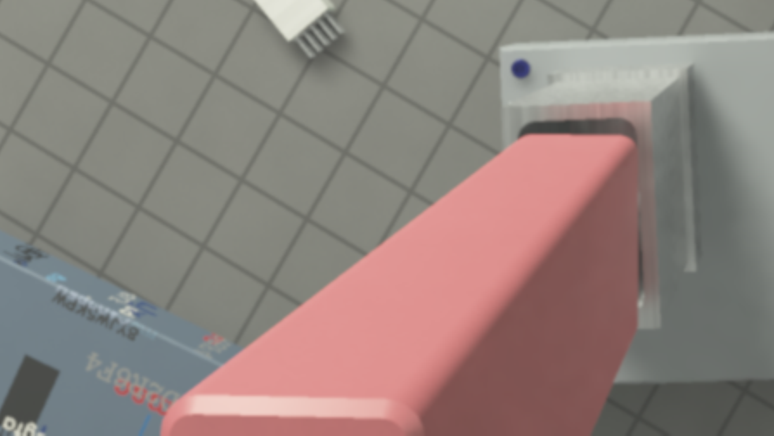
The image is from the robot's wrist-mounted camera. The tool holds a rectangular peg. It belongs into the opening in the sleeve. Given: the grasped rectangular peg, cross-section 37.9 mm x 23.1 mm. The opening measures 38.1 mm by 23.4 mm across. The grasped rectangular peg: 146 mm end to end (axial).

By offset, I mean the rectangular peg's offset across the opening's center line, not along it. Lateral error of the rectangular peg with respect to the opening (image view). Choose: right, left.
Right

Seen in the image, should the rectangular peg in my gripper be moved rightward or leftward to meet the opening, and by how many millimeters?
Leftward, 1.5 mm

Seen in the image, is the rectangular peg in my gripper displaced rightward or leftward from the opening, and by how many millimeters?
Rightward, 1.5 mm

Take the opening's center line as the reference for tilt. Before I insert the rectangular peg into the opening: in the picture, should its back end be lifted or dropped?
Lifted

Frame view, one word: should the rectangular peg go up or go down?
up

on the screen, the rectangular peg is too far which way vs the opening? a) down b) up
a

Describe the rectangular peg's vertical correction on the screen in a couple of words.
Move it up

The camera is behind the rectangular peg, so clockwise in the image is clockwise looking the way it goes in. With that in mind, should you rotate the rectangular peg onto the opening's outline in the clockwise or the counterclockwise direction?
Rotate it in the counterclockwise direction.

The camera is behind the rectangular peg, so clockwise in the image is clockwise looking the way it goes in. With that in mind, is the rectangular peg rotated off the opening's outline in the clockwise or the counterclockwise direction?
It's rotated off in the clockwise direction.
